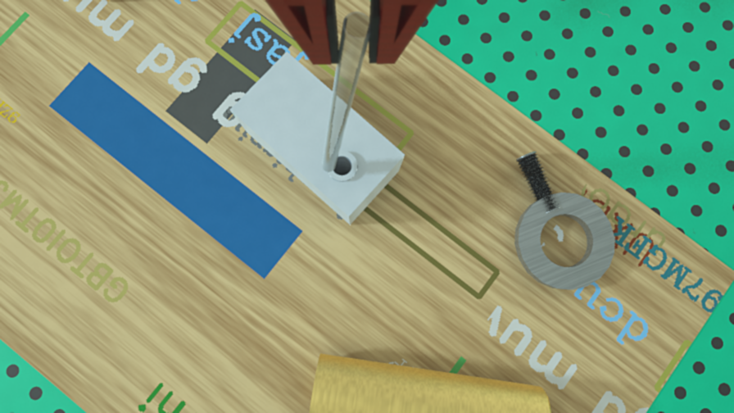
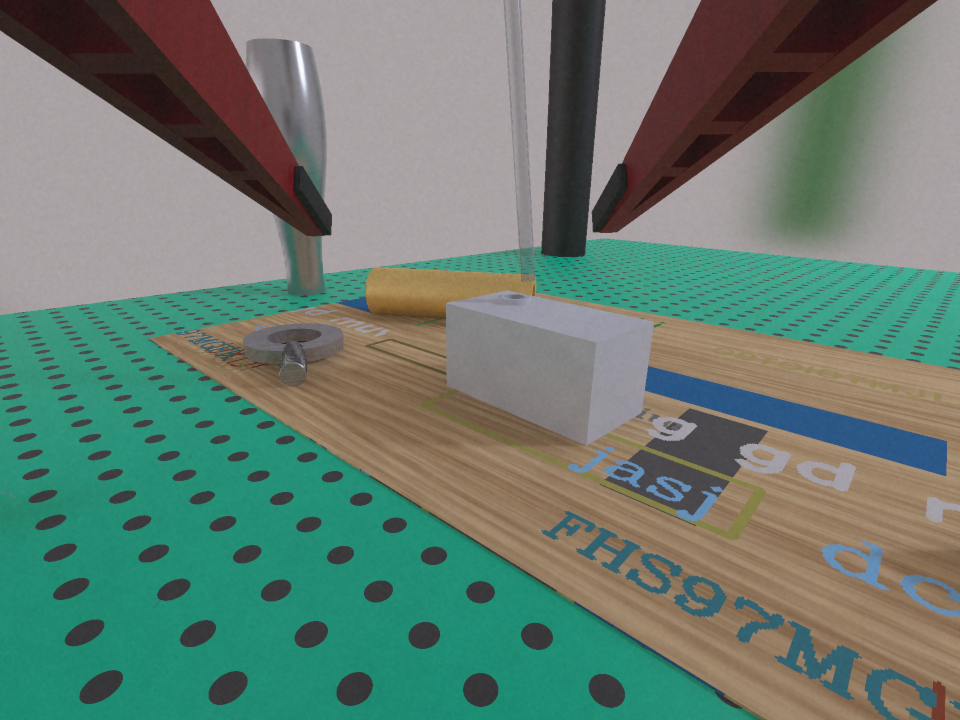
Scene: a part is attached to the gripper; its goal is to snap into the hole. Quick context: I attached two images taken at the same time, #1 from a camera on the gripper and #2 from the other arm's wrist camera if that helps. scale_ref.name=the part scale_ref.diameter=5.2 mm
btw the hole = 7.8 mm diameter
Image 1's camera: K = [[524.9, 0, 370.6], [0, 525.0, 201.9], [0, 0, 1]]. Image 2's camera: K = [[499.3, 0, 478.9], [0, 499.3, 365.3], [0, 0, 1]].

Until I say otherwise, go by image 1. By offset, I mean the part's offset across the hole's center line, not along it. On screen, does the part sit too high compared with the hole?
No
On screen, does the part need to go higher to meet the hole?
Yes
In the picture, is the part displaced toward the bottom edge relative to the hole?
Yes
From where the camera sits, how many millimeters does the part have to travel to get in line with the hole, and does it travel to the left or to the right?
4.8 mm, to the right
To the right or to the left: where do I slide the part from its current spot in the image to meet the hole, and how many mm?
To the right, 4.8 mm
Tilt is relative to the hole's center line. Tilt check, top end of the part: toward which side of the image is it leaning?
Right
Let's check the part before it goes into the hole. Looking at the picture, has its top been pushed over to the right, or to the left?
Right
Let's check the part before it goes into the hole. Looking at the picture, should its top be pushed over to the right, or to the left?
Left
